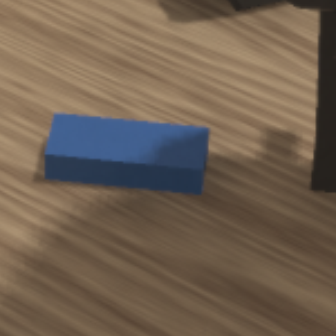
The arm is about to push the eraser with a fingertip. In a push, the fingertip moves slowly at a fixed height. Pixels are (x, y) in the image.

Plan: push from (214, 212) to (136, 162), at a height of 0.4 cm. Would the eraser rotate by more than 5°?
Yes
